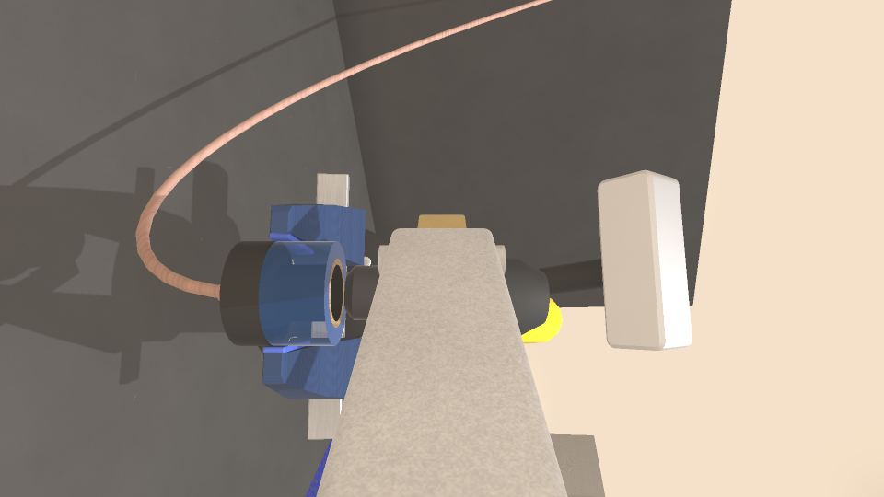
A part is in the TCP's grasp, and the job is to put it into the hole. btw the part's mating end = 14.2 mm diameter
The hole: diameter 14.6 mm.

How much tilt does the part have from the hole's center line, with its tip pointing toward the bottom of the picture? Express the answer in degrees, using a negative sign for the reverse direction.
-2

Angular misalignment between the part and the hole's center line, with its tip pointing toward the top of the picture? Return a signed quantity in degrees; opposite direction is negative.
2

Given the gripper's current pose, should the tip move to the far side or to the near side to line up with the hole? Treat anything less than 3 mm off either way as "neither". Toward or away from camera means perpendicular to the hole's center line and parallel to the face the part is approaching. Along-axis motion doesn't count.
neither

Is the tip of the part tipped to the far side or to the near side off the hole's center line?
Near side

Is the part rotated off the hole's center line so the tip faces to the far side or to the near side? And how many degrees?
4° to the near side

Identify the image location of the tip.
(347,292)

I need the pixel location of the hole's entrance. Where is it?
(337,292)

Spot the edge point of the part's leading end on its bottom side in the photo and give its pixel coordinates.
(346,311)

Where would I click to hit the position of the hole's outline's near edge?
(330,292)

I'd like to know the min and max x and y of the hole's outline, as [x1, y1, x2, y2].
[330, 264, 342, 321]

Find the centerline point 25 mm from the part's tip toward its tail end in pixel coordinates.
(444,295)

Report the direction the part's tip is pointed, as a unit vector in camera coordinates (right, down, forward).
[-1.00, -0.04, -0.06]

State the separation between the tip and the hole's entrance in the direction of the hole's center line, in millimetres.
2.6

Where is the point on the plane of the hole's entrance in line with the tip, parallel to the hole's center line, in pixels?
(337,292)
